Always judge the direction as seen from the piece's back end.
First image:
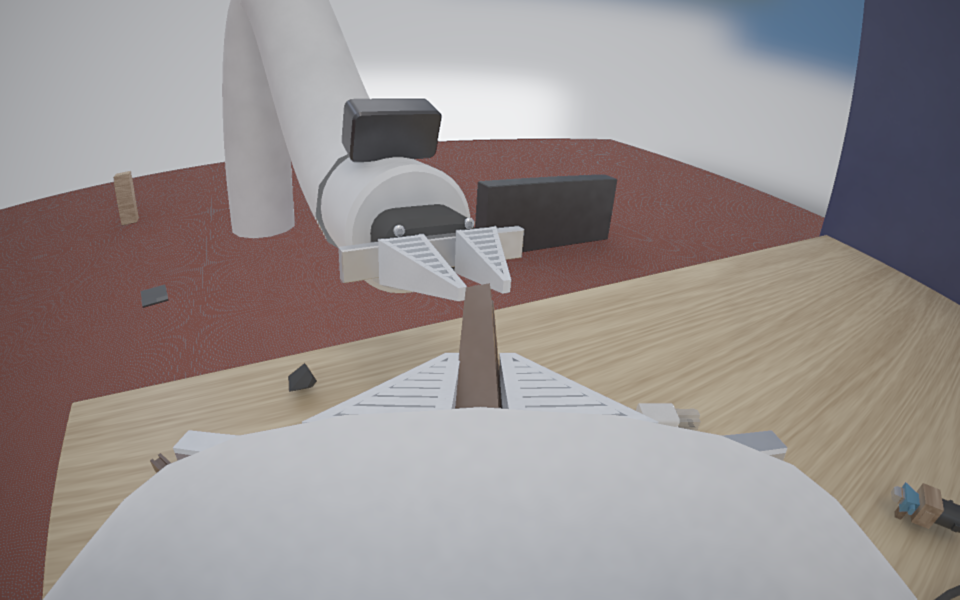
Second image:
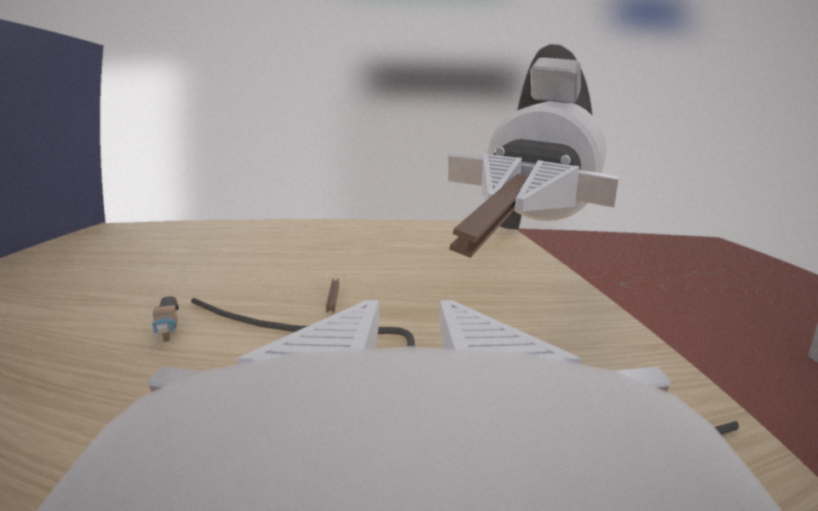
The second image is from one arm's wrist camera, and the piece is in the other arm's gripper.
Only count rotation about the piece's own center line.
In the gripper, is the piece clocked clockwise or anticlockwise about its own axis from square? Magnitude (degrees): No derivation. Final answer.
10.7 degrees anticlockwise
